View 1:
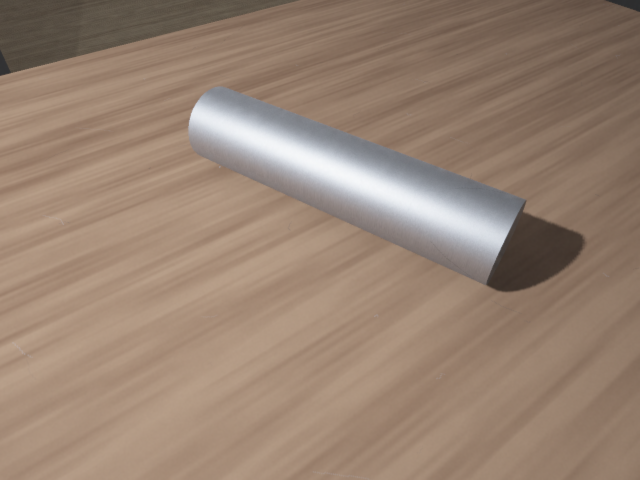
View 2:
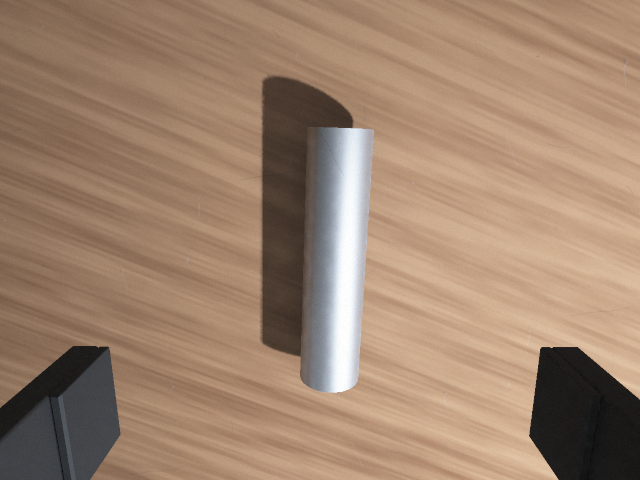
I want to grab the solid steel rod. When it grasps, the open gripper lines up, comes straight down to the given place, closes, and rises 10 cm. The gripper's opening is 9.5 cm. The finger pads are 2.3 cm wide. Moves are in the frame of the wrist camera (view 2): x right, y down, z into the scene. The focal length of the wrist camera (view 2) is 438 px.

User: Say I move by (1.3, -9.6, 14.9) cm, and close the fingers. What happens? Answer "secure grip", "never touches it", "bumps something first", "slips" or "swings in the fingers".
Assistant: swings in the fingers
